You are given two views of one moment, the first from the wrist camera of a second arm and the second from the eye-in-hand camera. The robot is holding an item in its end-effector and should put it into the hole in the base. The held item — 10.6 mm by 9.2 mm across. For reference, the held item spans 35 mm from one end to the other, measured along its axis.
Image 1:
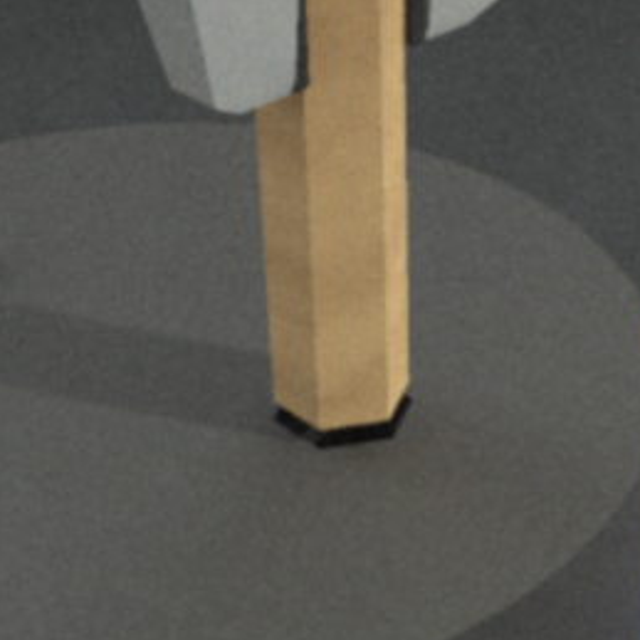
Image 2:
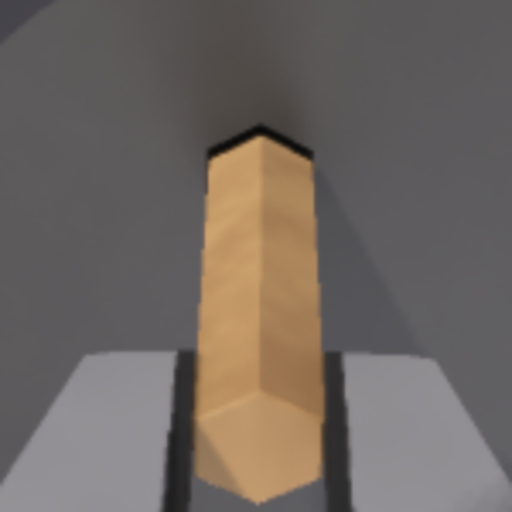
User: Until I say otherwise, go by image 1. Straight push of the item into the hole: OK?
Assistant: Yes. It's lined up and straight, so guide it straight in.
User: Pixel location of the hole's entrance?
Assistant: (343, 409)
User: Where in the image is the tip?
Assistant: (341, 394)
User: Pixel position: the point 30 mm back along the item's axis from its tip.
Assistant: (327, 29)
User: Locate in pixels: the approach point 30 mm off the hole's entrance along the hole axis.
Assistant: (328, 49)
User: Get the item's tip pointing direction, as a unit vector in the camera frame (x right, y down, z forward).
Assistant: [0.02, 0.80, 0.59]
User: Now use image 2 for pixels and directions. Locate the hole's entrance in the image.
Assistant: (259, 176)
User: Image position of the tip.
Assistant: (260, 184)
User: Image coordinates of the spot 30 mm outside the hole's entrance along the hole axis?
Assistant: (258, 388)
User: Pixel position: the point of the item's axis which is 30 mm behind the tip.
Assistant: (259, 400)
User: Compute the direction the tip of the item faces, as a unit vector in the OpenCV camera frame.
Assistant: [0.00, -0.52, 0.85]
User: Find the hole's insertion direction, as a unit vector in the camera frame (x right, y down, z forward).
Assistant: [-0.01, -0.52, 0.85]
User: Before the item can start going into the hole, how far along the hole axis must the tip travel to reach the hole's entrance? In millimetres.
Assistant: 1.5 mm
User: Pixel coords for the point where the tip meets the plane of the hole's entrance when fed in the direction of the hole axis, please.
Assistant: (260, 176)
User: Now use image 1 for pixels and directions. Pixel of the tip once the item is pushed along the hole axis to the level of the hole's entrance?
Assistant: (342, 409)
